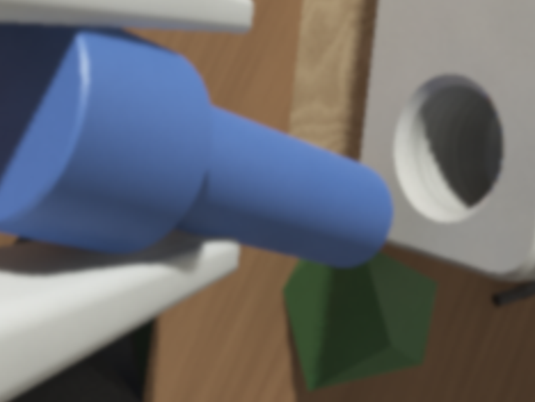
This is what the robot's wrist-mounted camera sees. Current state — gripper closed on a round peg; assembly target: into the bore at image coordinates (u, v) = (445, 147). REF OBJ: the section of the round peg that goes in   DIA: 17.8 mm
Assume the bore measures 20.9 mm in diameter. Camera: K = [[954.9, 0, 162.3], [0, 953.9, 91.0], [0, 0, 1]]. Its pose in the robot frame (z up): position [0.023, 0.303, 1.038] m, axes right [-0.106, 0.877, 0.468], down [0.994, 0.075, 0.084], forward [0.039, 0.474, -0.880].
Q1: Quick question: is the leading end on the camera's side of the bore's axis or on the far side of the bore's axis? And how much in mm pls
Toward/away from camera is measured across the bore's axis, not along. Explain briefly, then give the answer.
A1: Leading end at [345, 214], bore at [445, 147]
Gap along the axis ≈ 10.2 mm
Pushed straight in, it lands at [391, 215]
Its miss has a component of 52.9 px away from the camera
Scale that way ≈ 4.23 px/mm
Offset = 52.9 / 4.23 = 12.5 mm
Answer: 12.5 mm to the far side
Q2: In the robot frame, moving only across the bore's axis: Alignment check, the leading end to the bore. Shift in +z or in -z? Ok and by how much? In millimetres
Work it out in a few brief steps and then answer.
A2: Move down in the image ≈ -11.7 mm, along [0.99, 0.00, 0.14]
Move away from the camera ≈ -12.5 mm, along [0.14, 0.00, -0.99]
z: -11.7 × 0.14 + -12.5 × -0.99 = 10.7 mm
Answer: 10.7 mm +z
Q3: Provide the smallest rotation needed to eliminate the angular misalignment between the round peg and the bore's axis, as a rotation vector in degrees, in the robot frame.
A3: [17, 0, 12]
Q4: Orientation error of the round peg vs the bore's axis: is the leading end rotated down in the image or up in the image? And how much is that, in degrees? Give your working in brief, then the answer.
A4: Leading end at [345, 214]
50 mm back along its center line: [146, 152]
If it were straight, that would be at [71, 209]
The difference has a component of 60.6 px up in the image
At about 7.3 px/mm, that's 60.6 / 7.3 = 8.3 mm
Its rear end leans asin(8.3 / 50) = 10° that way, so its leading end points down in the image
Answer: 10 degrees down
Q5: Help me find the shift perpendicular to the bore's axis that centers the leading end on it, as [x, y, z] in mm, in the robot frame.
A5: [-13.3, 0.0, 10.7]
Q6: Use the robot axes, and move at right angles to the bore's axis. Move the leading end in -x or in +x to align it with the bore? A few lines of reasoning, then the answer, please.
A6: Move down in the image ≈ -11.7 mm, along [0.99, 0.00, 0.14]
Move away from the camera ≈ -12.5 mm, along [0.14, 0.00, -0.99]
x: -11.7 × 0.99 + -12.5 × 0.14 = -13.3 mm
Answer: -x
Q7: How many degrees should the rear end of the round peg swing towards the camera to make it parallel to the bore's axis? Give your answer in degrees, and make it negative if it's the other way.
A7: -19
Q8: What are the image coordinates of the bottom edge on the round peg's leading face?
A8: [339, 267]
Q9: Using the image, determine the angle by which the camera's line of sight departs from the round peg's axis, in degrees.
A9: 32
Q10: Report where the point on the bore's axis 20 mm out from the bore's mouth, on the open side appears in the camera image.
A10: [349, 141]
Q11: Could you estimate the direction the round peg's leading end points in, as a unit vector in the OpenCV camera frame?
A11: [0.66, 0.25, 0.71]
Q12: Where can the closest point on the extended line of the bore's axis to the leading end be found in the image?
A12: [397, 144]
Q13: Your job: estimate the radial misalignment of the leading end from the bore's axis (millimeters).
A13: 17.1
